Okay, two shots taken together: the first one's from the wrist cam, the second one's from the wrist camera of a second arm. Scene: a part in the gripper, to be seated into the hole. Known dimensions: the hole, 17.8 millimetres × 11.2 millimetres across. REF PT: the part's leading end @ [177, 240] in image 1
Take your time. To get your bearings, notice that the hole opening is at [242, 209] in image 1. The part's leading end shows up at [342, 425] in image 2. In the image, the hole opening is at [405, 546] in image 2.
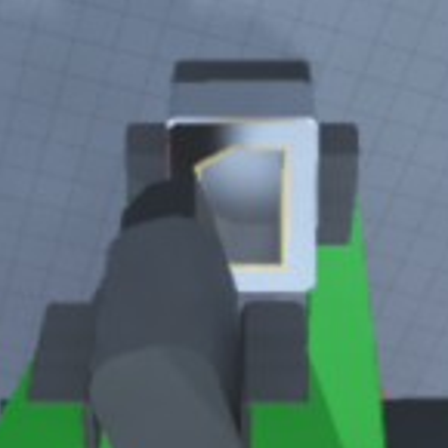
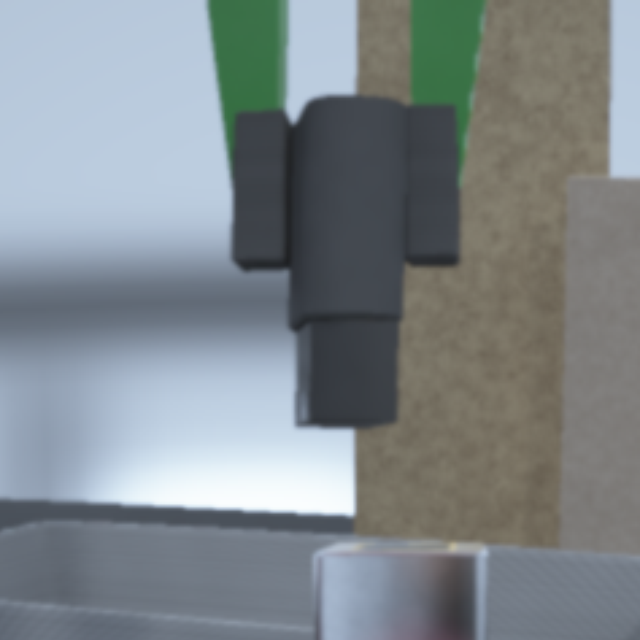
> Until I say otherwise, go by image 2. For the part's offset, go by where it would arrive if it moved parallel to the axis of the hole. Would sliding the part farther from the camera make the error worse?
Yes
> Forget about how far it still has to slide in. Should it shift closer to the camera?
Yes
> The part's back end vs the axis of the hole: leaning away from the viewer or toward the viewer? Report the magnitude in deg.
0 deg
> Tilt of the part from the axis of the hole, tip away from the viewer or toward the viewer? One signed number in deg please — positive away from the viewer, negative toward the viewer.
0
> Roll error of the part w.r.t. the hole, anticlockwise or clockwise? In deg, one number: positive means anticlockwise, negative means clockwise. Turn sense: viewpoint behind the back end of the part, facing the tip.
17
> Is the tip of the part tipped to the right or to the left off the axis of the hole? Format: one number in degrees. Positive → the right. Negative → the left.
-1
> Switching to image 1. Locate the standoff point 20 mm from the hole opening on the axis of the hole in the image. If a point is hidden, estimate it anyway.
[242, 279]
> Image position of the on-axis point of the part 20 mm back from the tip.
[173, 320]
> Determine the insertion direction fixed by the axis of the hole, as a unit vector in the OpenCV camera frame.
[0.03, -0.52, 0.86]
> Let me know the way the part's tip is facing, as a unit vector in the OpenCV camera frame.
[0.01, -0.51, 0.86]
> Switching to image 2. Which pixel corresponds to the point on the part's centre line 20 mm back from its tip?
[344, 274]
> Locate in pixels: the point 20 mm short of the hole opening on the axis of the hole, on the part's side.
[405, 389]
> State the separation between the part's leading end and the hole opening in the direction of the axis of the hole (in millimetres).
15.7
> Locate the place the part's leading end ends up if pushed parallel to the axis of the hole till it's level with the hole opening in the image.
[343, 546]
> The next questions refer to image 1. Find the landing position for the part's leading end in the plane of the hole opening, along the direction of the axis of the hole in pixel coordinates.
[181, 187]
